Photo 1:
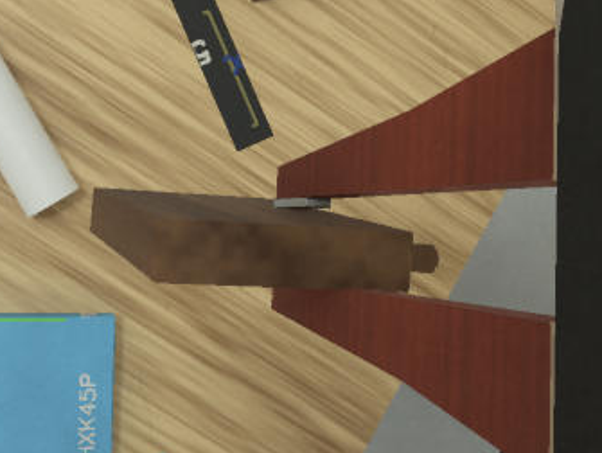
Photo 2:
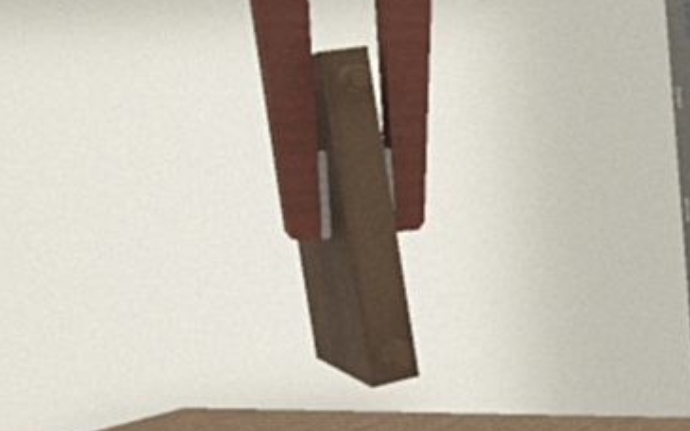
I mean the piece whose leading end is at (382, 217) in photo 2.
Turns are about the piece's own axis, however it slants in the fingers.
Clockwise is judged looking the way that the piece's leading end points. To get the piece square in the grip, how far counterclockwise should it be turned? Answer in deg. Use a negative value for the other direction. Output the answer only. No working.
6.0
